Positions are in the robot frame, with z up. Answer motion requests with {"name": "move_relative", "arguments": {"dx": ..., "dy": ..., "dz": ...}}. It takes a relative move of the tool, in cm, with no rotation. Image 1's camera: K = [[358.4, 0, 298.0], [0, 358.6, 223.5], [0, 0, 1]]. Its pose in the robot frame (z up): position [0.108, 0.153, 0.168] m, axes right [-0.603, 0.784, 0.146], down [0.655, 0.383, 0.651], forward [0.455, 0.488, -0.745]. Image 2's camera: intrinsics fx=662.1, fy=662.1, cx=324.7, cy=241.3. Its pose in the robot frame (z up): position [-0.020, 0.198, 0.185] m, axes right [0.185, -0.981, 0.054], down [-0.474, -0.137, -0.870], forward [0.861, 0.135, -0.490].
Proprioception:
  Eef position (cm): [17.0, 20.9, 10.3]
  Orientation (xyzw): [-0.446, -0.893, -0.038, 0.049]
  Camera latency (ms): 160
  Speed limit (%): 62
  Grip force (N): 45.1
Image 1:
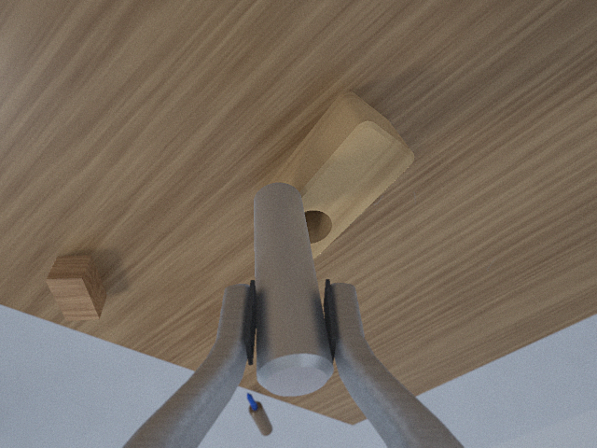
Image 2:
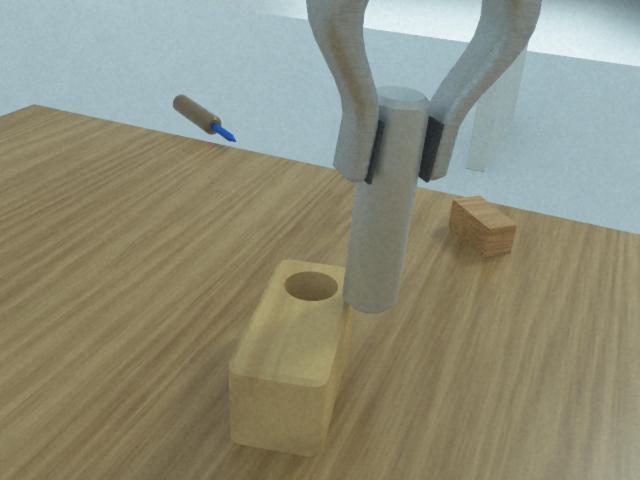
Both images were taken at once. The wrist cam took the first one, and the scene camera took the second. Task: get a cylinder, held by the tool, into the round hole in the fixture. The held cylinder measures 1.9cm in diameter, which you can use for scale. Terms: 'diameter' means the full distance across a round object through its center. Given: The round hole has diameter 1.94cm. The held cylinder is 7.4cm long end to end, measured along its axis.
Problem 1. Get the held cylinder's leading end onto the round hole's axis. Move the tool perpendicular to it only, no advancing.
{"name": "move_relative", "arguments": {"dx": 0.6, "dy": 2.2, "dz": 0.0}}
